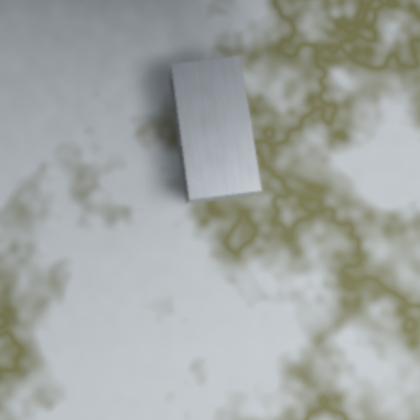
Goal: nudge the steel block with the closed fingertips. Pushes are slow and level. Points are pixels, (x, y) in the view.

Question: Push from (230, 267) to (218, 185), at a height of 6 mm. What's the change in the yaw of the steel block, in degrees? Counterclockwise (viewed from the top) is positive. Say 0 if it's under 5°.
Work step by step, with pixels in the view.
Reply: In the view, it goes mostly up.
The center of mass is at (212, 131).
The push's line passes through the center of mass.
Pushing up, through the center of mass, slides it with almost no turn.
Answer: 0
